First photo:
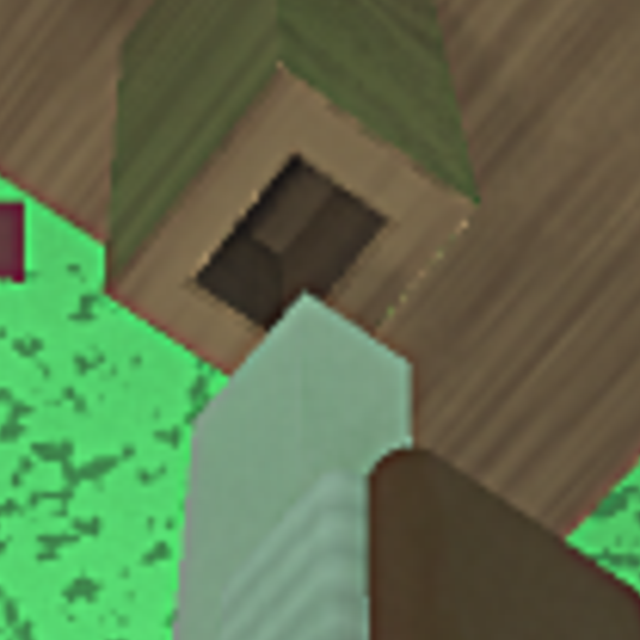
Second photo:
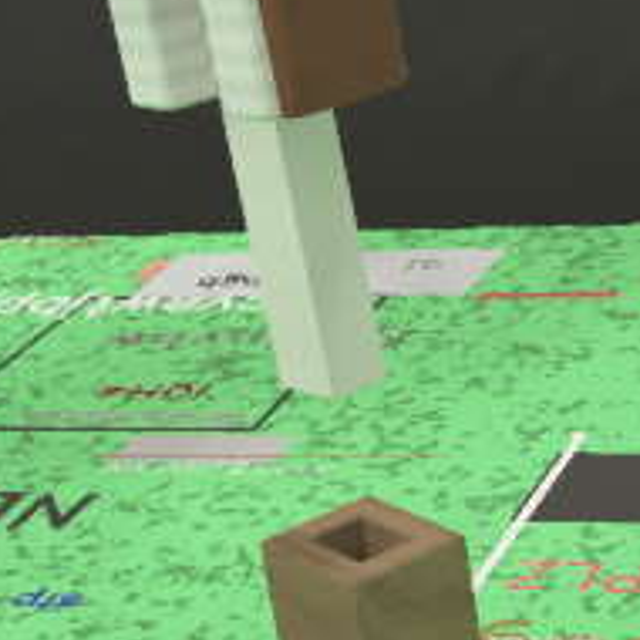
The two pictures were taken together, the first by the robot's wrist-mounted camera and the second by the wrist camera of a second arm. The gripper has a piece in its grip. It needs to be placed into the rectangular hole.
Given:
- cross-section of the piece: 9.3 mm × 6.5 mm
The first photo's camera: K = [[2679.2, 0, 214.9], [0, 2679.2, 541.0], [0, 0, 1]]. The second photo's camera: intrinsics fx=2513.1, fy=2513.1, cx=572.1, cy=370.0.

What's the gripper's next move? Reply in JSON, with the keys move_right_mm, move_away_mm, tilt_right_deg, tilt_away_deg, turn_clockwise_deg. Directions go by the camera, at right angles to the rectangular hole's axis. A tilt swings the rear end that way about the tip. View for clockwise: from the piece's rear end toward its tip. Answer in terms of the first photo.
{"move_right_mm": 0.0, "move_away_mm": 0.0, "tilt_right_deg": 3, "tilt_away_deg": -3, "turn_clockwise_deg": 0}
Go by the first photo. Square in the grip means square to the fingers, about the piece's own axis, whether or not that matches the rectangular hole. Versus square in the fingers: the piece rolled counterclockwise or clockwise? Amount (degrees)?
0.0°
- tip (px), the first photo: (300, 389)
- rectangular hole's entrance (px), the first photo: (290, 254)
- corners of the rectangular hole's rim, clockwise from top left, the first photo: (294, 156), (390, 223), (286, 348), (191, 284)
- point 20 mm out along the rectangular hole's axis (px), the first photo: (301, 419)
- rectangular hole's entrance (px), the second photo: (361, 536)
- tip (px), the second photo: (334, 384)
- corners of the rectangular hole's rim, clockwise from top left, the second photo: (307, 535), (360, 512), (415, 536), (361, 560)
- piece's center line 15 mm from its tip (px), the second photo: (304, 239)
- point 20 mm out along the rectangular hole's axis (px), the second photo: (329, 353)
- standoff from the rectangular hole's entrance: 16.7 mm
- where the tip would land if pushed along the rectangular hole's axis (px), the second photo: (360, 536)
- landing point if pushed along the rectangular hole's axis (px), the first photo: (290, 254)
